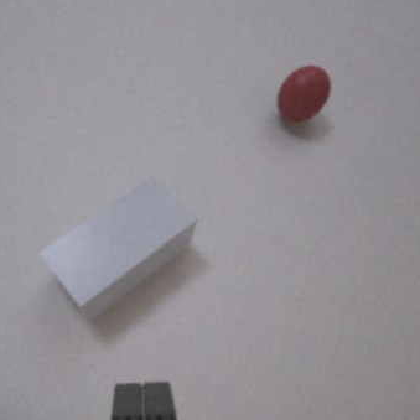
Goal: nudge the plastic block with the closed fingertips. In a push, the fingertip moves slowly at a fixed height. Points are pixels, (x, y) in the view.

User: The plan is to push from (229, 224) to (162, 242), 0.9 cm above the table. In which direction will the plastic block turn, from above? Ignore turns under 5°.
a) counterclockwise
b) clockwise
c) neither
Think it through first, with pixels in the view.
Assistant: In the view, it goes mostly left.
The center of mass is at (121, 248). Projected to the push's height, it's at (121, 253).
The push's line passes through the center of mass.
Pushing left, through the center of mass, slides it with almost no turn.
Answer: c
